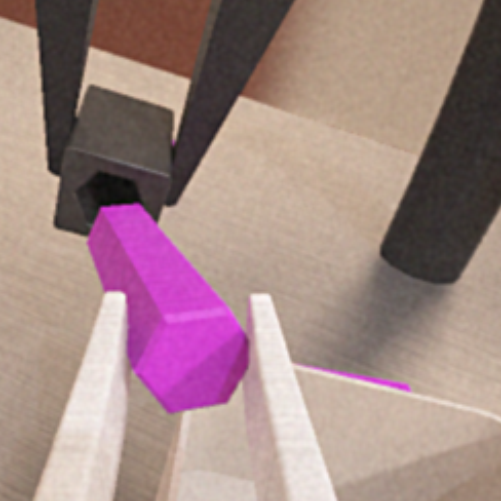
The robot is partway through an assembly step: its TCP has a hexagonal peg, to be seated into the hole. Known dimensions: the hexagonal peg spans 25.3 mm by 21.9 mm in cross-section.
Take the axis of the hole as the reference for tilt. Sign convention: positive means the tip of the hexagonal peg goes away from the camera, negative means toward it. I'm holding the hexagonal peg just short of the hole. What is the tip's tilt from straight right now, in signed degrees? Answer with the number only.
22
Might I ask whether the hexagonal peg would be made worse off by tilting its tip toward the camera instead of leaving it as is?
No
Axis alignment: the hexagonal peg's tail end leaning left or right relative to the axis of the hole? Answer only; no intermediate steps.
Right
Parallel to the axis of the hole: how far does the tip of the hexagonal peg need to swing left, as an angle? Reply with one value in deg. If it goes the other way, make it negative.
-10
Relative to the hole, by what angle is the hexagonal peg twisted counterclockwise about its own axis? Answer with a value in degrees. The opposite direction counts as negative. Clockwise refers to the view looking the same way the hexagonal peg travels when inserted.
17
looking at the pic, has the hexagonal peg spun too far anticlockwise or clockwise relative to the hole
anticlockwise
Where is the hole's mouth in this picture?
[110, 203]
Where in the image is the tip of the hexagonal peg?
[122, 237]
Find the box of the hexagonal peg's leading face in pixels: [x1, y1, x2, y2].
[91, 207, 153, 266]
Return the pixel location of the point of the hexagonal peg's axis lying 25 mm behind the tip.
[135, 259]
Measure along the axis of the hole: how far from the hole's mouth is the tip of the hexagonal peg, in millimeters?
19 mm
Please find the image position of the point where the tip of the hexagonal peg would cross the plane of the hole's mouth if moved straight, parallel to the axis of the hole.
[127, 208]
